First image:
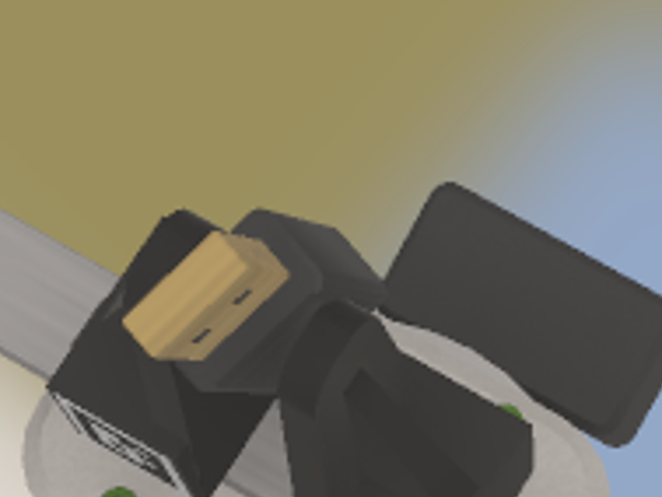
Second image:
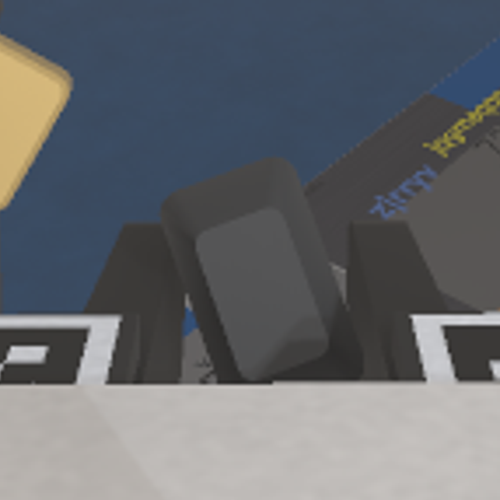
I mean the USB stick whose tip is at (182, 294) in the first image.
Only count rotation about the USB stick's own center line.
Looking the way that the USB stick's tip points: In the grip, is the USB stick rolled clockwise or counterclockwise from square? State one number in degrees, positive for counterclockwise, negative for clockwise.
+20
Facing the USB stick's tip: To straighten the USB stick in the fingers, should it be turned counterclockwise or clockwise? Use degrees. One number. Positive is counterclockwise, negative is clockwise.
+20
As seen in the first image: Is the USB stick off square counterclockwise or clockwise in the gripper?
Clockwise
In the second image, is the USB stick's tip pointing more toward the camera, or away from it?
Away
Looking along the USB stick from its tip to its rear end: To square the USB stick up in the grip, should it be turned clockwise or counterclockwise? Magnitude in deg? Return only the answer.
Counterclockwise, 20°
